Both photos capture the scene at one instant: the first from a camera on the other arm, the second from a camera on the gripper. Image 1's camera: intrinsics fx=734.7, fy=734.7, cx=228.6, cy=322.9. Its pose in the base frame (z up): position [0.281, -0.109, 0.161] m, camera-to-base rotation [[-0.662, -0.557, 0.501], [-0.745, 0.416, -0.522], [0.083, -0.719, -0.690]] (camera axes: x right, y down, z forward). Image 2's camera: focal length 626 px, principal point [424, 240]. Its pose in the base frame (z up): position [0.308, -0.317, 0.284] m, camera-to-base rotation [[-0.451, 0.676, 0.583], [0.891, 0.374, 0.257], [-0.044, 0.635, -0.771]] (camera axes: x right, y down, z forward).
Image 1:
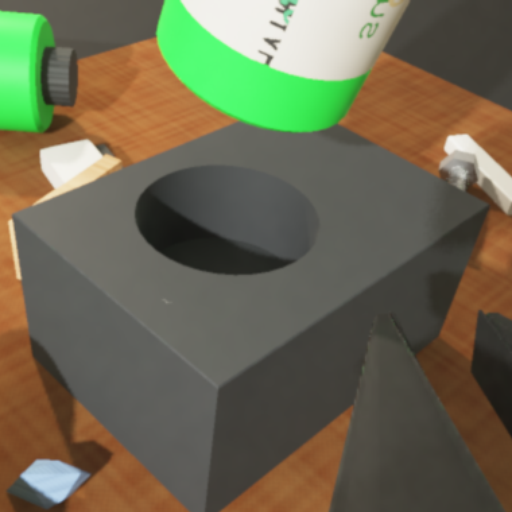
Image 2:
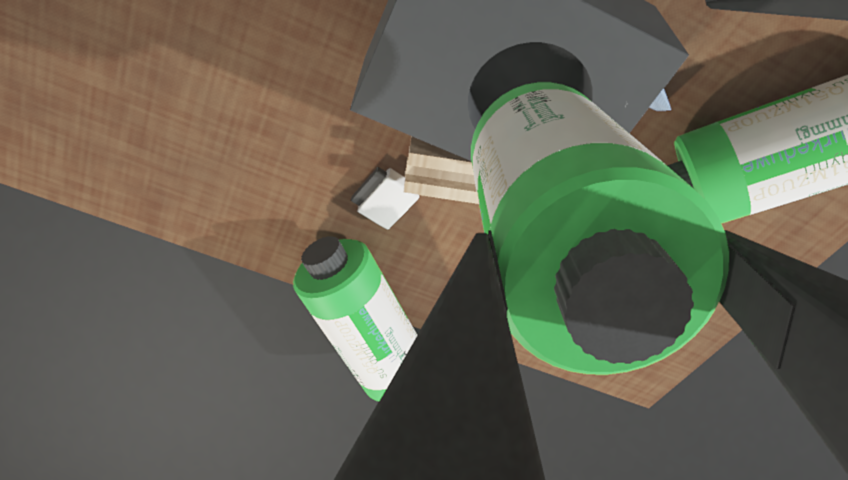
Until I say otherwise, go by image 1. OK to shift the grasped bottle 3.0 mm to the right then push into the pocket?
Not yet. That move goes the wrong way. Swing the grasped bottle's back end 15° to the left and 6° further from the camera, pivoting on its leading end. Move the grasped bottle 3.0 mm to the left. Then push it straight in.
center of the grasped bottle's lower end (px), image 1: [254, 68]
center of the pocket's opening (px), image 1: [227, 215]
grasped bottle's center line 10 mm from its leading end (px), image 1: [269, 32]
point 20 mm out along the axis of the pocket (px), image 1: [234, 153]
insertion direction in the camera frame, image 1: [-0.08, 0.72, 0.69]
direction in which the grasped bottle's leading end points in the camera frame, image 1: [-0.33, 0.59, 0.74]
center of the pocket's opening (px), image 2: [529, 102]
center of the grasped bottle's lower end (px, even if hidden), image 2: [538, 150]
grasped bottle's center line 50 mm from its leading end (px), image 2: [563, 195]
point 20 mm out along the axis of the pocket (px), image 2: [533, 125]
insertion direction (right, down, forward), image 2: [0.04, -0.64, 0.77]
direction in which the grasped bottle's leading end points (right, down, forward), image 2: [0.02, -0.40, 0.92]
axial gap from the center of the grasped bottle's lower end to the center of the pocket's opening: 43.9 mm
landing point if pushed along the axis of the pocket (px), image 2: [528, 95]
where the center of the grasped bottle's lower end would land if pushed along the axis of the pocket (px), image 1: [238, 216]
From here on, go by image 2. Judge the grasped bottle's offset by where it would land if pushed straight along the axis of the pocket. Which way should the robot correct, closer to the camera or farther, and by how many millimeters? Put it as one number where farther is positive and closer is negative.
+3.0 mm
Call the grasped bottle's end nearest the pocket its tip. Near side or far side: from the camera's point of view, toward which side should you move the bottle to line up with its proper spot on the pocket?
Far side
